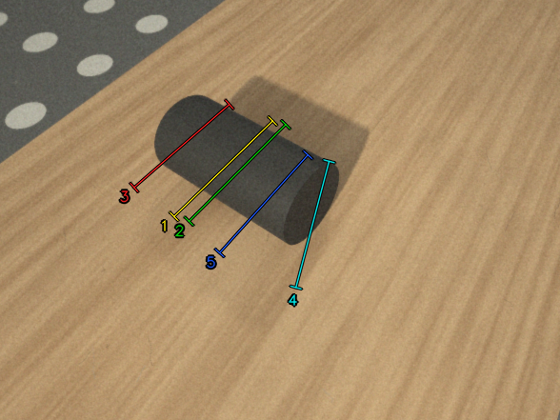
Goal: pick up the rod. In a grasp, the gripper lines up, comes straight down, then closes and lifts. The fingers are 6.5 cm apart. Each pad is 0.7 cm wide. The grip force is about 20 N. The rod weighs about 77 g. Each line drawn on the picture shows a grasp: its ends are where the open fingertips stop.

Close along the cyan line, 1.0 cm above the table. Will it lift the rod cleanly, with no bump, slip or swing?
No.
